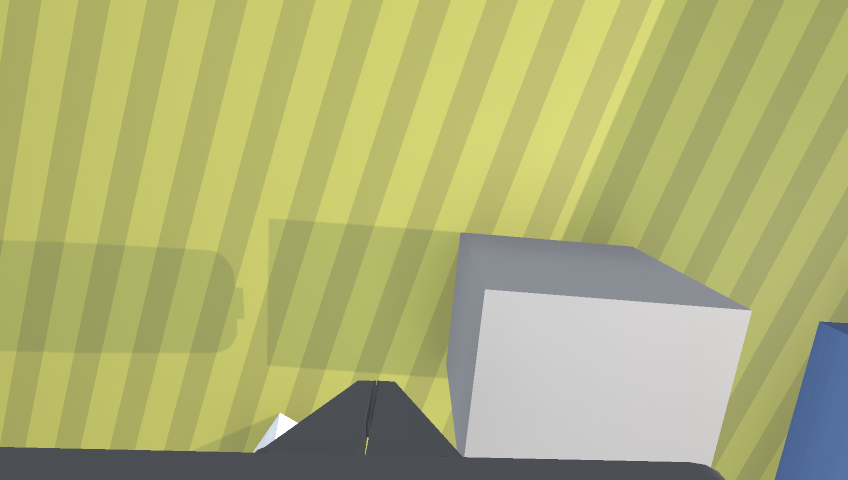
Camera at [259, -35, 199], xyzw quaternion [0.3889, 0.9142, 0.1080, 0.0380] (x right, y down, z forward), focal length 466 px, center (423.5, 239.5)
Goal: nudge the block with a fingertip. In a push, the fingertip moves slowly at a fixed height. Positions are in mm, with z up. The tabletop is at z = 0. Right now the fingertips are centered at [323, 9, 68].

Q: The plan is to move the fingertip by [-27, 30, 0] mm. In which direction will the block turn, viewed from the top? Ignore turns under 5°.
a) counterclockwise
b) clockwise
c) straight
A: c

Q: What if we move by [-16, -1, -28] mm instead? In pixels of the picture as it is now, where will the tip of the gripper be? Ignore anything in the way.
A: [410, 314]

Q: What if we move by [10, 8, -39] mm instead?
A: [382, 364]
